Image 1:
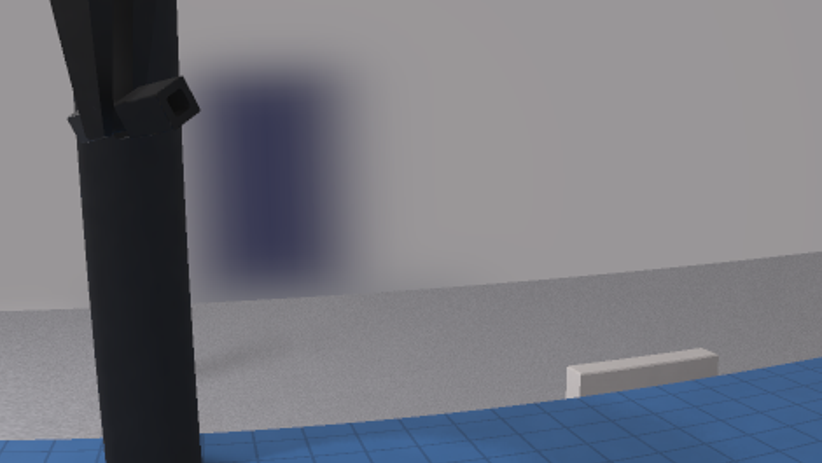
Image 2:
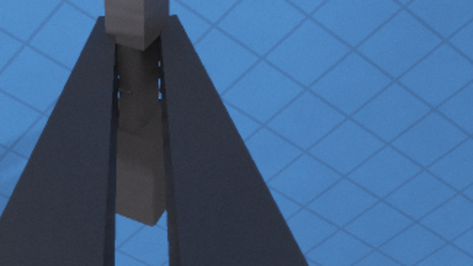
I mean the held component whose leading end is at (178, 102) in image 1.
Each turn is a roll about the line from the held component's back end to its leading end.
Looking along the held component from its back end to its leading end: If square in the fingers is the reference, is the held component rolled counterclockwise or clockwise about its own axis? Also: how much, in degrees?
Clockwise, 29°
